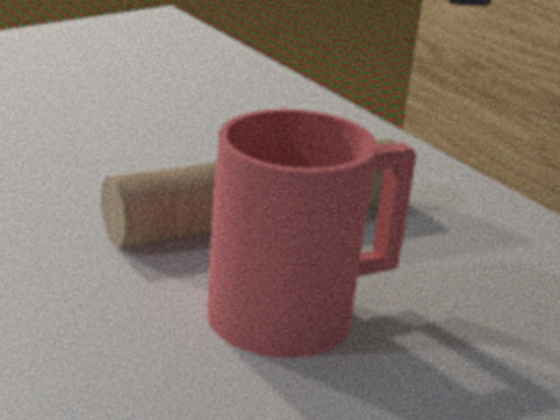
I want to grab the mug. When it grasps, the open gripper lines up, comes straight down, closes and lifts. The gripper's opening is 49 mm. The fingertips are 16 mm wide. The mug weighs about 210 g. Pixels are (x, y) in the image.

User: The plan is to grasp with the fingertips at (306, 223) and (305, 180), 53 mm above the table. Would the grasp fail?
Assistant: No.
